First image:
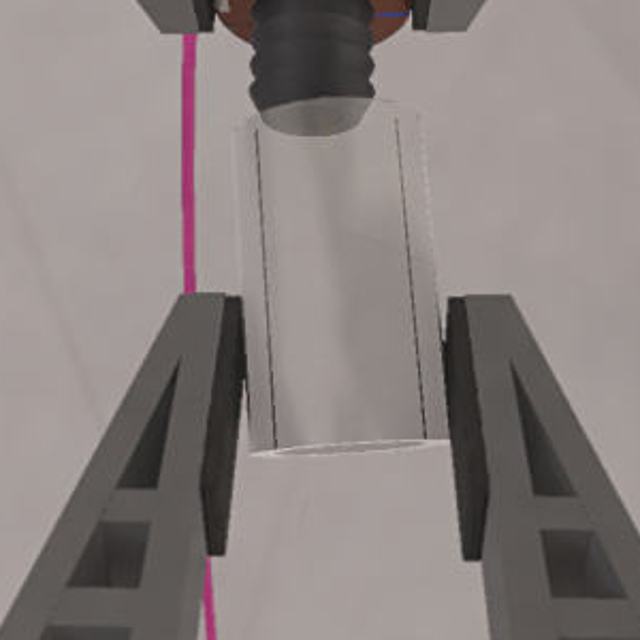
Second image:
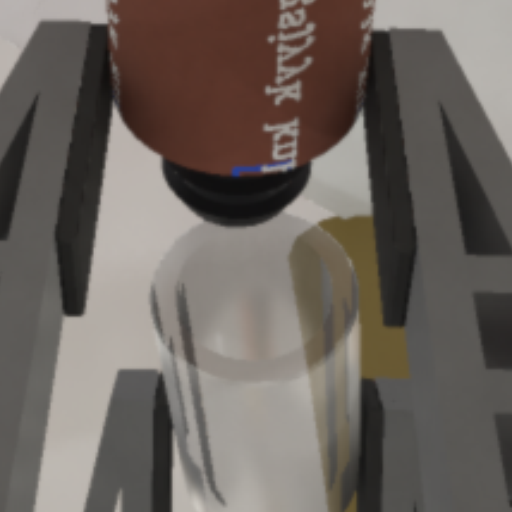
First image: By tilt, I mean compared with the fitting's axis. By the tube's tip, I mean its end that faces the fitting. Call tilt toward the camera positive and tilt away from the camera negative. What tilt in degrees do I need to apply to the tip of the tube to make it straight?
-3°
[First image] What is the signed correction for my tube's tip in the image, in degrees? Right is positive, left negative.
5°
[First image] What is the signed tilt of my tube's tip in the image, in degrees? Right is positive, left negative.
-5°
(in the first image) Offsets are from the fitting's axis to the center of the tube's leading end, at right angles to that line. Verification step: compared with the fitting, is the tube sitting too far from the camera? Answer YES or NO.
NO
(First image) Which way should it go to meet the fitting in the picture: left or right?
Left
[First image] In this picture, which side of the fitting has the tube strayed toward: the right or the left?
It has strayed toward the right.
